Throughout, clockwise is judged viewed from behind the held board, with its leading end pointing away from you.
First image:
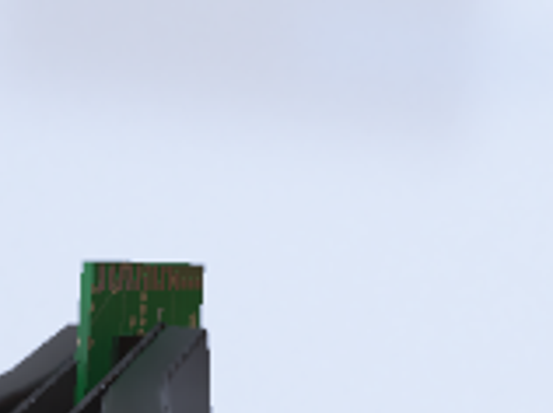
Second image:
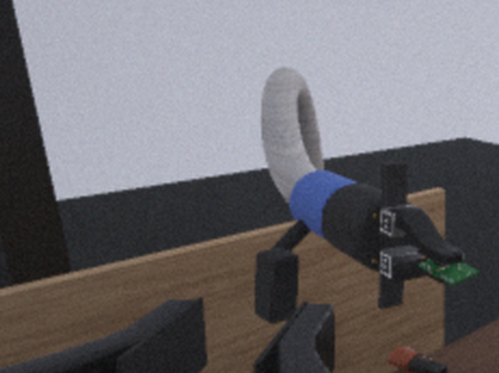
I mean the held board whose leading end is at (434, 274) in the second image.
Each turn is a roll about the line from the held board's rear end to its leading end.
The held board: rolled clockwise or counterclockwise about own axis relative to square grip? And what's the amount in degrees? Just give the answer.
counterclockwise, 13 deg
